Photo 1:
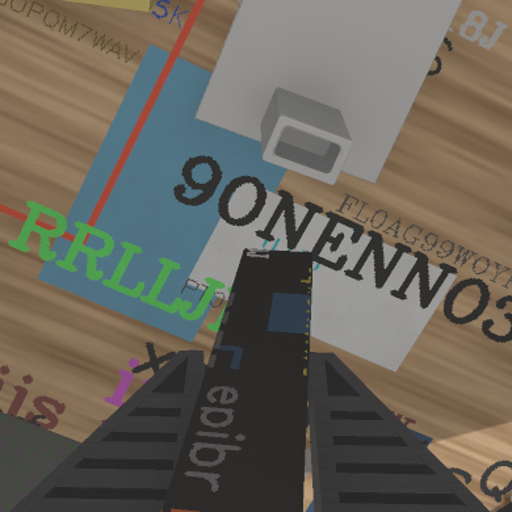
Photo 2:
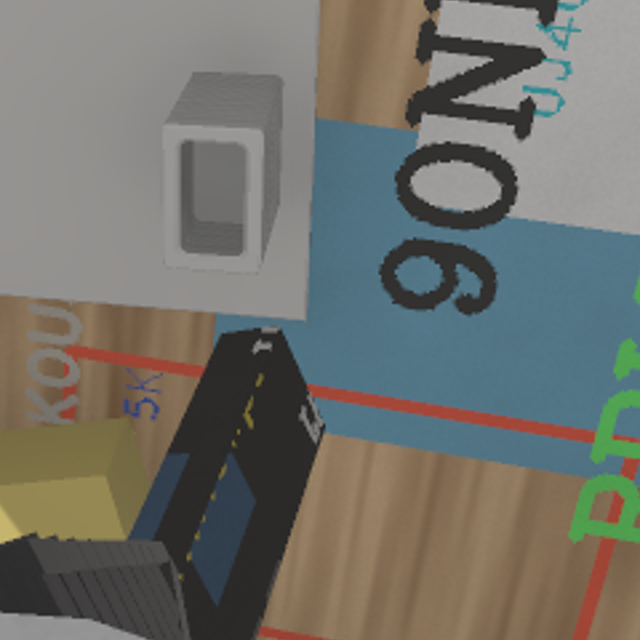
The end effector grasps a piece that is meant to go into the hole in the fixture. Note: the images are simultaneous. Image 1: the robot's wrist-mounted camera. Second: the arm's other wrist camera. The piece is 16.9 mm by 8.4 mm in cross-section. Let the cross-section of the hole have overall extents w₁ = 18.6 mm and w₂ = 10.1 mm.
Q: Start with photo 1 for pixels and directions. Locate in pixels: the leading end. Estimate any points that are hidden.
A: (277,266)
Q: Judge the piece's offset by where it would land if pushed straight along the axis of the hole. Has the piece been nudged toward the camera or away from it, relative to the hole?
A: Away from it
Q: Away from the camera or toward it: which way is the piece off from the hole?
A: away
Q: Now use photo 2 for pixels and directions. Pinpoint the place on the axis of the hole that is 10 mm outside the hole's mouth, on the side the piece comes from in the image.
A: (200,228)
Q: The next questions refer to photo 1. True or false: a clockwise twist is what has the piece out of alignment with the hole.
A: False
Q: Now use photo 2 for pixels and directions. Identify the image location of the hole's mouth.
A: (211,201)
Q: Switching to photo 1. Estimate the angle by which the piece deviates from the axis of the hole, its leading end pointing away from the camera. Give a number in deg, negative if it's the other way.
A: +12
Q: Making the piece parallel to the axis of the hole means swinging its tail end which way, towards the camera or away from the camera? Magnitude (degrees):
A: away, 12°
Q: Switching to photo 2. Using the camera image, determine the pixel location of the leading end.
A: (274,379)
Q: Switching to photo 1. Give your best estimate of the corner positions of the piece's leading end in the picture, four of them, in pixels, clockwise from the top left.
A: (246,249), (310,253), (309,282), (245,278)
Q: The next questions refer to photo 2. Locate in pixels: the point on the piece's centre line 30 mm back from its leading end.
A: (205,557)
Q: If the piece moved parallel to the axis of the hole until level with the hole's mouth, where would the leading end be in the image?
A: (305,243)
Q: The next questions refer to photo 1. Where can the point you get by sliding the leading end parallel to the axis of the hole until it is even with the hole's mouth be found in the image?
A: (271,186)
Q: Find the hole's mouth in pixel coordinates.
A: (307,151)
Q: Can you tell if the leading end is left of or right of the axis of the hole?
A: left
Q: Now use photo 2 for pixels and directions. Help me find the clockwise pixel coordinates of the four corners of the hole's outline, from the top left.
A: (178,142), (244,146), (242,259), (179,254)
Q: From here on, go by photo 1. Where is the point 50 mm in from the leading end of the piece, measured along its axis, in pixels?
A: (256,393)
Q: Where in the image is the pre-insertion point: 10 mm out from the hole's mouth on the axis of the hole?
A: (310,166)
